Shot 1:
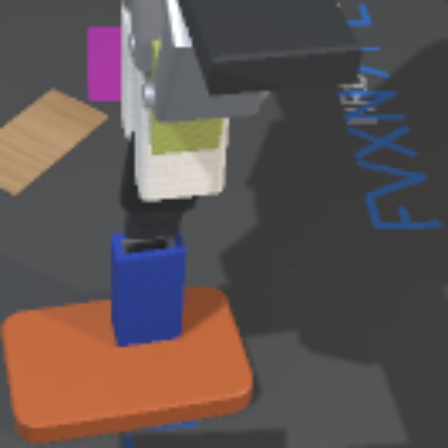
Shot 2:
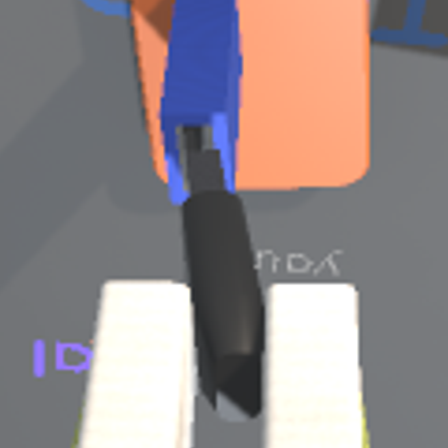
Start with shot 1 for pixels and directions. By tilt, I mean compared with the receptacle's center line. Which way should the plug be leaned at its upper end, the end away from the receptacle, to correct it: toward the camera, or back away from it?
Back away from it
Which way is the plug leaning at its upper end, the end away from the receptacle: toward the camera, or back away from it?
Toward the camera
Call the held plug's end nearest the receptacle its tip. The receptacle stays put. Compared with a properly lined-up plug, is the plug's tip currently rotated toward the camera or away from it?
The tip is rotated 8.0° away from the camera.
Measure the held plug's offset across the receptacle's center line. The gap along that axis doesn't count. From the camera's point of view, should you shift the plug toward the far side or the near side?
The far side
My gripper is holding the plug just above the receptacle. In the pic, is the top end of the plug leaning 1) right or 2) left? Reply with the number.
1
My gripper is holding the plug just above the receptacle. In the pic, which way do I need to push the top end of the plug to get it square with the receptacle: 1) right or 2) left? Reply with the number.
2
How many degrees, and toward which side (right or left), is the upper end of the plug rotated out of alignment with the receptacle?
7.1° to the right
